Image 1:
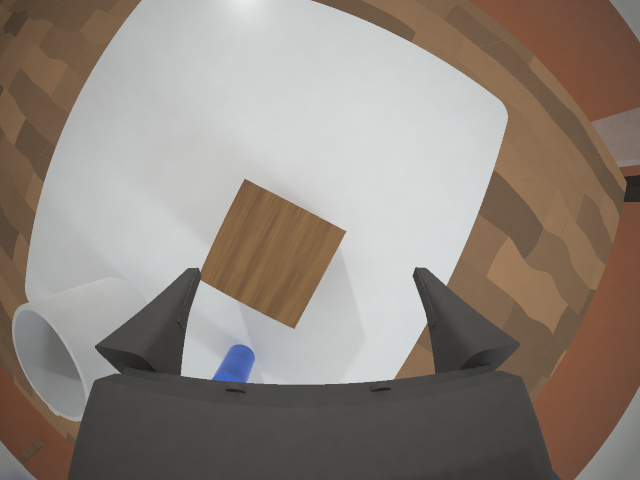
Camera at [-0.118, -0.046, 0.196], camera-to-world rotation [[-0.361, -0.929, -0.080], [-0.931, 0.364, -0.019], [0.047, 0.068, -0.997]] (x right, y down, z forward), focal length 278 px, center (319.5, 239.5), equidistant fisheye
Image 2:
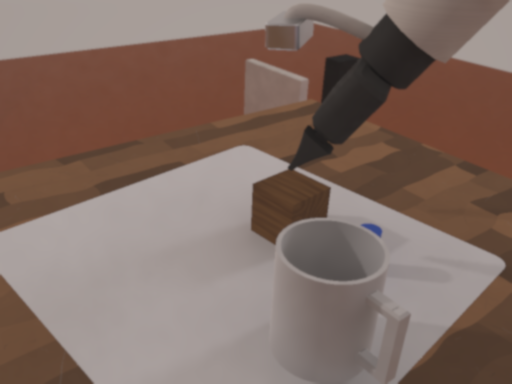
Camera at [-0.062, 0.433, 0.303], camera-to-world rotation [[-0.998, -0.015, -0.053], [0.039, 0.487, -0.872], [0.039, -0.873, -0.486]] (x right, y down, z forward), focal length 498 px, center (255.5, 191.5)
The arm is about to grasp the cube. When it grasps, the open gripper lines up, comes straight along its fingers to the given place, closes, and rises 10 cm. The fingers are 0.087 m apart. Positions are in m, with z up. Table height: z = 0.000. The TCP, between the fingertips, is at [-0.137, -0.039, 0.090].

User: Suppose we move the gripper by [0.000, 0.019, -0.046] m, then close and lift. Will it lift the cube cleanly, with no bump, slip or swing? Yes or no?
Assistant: Yes

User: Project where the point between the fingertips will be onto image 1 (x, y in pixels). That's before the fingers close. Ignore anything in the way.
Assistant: [274, 270]
